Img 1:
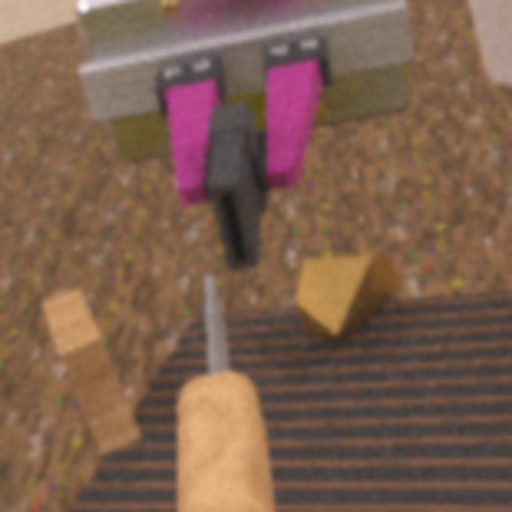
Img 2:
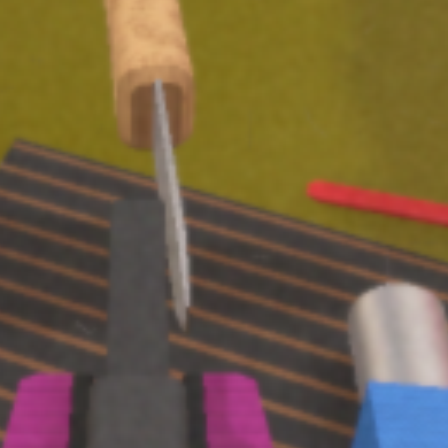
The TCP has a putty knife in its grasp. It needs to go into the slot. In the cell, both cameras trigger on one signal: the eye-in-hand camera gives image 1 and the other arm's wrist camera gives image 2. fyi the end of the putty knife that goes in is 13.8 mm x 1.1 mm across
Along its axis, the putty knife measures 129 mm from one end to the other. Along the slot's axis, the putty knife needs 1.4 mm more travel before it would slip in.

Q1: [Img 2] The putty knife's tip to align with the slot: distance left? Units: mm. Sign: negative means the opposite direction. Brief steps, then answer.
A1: Tip at (187, 320), slot at (137, 260)
Gap along the axis ≈ 1.4 mm
Pushed straight in, it lands at (187, 328)
Its miss has a component of 48.2 px right
Scale that way ≈ 8.12 px/mm
Offset = 48.2 / 8.12 = 5.9 mm
Answer: 5.9
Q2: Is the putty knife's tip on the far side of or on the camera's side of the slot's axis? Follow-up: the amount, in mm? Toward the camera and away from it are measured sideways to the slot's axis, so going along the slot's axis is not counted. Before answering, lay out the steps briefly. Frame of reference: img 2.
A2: Img 2: tip at (187, 320), slot at (137, 260)
Img 1: tip at (214, 286), slot at (234, 227)
Let g be the gap along the axis, d the offset away from img 2's camera, and s the offset to the right in img 2
s ≈ 5.9 mm
In img 2 it looks -7.1 mm out along the axis: 0.69 g - 0.72 d + 0.02 s = -7.1
In img 1 it looks 11.7 mm out along the axis: 0.46 g + 0.86 d + 0.21 s = 11.7
Solving: g = 1.4 mm, d = 11.4 mm
Answer: 11.4 mm to the far side
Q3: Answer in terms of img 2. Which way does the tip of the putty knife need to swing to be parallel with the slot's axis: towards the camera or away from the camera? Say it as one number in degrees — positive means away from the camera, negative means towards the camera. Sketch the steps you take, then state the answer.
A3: Tip at (187, 320)
50 mm back along its center line: (152, 82)
If it were straight, that would be at (175, 82)
The difference has a component of 1.0 px towards the camera
At about 5.01 px/mm, that's 1.0 / 5.01 = 0.2 mm
Its tail end leans asin(0.2 / 50) = 0° that way
Answer: 0
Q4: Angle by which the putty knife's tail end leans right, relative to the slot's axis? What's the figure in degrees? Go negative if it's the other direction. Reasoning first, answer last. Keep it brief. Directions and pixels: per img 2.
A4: Tip at (187, 320)
50 mm back along its center line: (152, 82)
If it were straight, that would be at (175, 82)
The difference has a component of 23.4 px left
At about 6.04 px/mm, that's 23.4 / 6.04 = 3.9 mm
Its tail end leans asin(3.9 / 50) = 4° that way, so its tip points right
Answer: -4
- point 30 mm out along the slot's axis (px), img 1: (228, 309)
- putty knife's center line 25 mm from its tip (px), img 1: (218, 355)
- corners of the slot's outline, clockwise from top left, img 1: (219, 194), (231, 191), (248, 260), (236, 262)
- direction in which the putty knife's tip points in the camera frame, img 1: [-0.02, -0.39, 0.92]
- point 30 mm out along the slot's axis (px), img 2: (137, 107)
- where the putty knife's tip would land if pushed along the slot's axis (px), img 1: (215, 282)
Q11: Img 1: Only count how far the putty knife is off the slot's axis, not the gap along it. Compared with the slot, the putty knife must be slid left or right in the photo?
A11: Right
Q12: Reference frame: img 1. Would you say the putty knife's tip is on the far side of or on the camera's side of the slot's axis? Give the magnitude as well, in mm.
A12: 12.5 mm to the far side
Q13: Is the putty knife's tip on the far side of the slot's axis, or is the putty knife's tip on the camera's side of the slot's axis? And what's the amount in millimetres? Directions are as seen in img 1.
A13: 12.5 mm to the far side
